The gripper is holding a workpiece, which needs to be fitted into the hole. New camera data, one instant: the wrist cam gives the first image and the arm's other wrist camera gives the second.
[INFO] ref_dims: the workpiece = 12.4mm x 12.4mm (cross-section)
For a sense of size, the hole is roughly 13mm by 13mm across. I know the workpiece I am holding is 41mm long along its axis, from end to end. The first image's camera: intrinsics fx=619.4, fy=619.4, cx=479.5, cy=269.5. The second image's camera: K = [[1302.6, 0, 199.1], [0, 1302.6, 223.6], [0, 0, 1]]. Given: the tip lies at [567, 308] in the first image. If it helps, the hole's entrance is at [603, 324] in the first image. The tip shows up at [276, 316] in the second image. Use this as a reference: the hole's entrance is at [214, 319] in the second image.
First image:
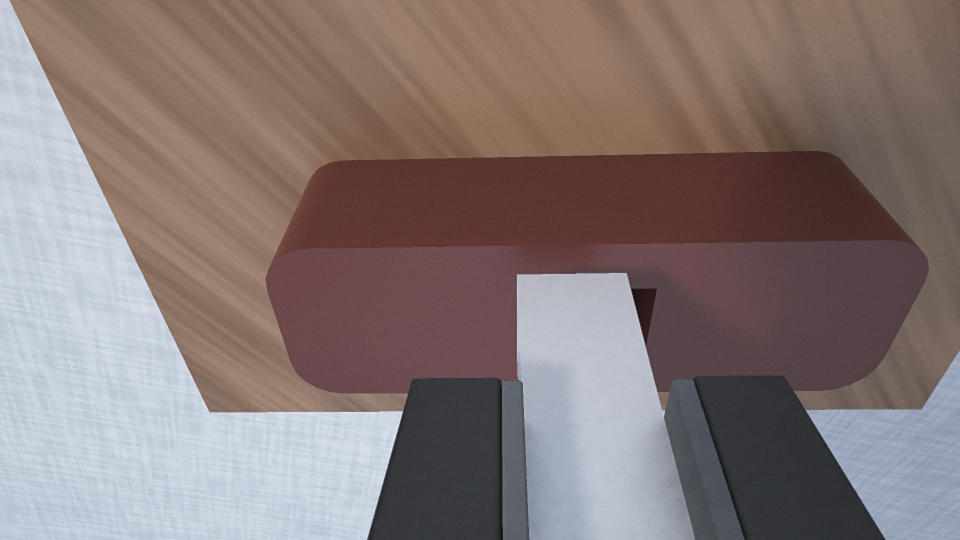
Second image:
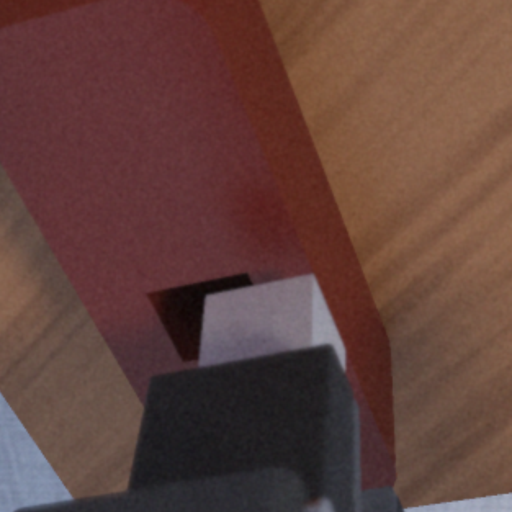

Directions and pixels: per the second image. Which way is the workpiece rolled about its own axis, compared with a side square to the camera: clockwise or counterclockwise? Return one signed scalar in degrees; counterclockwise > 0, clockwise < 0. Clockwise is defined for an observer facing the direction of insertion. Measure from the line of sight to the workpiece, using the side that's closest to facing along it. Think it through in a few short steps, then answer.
Across its tip, its midline runs from [232, 325] to [321, 308]
Square to the camera, that would run from [229, 314] to [323, 319]
So it's rolled about 20° counterclockwise
Answer: 20
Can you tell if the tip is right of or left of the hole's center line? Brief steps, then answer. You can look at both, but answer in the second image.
Tip at [276, 316], hole at [214, 319]
Gap along the axis ≈ 8.1 mm
Pushed straight in, it lands at [278, 267]
Its miss has a component of 60.9 px right
Scale that way ≈ 8.33 px/mm
Offset = 60.9 / 8.33 = 7.3 mm
Answer: Right
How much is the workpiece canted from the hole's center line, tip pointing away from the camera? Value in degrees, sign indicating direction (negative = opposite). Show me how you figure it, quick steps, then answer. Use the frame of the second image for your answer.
Tip at [276, 316]
10 mm back along its center line: [273, 384]
If it were straight, that would be at [273, 384]
The difference has a component of 0.0 px closer to the camera
At about 6.13 px/mm, that's 0.0 / 6.13 = 0.0 mm
Its back end leans asin(0.0 / 10) = 0° that way
Answer: 0
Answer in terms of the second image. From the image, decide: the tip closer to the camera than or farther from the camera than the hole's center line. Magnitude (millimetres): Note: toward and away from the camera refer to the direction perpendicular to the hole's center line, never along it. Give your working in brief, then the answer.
The second image: tip at [276, 316], hole at [214, 319]
The first image: tip at [567, 308], hole at [603, 324]
Let g be the gap along the axis, d the offset away from the second image's camera, and s the offset to the right in the second image
s ≈ 7.3 mm
In the second image it looks -0.9 mm out along the axis: 0.73 g + 0.69 d - 0.02 s = -0.9
In the first image it looks -3.8 mm across the axis (right is positive): 0.83 d + 0.56 s = -3.8
Solving: g = 7.9 mm, d = -9.5 mm
Answer: Closer, 9.5 mm
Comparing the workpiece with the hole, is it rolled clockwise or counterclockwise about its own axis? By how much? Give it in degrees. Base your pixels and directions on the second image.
0°
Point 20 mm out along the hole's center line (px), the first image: [626, 443]
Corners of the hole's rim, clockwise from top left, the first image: [559, 289], [657, 288], [644, 355], [555, 356]
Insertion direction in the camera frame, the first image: [0.02, -0.63, 0.78]
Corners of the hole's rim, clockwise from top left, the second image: [145, 293], [247, 272], [280, 344], [183, 362]
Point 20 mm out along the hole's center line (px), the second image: [201, 449]
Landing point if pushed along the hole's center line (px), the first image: [562, 267]
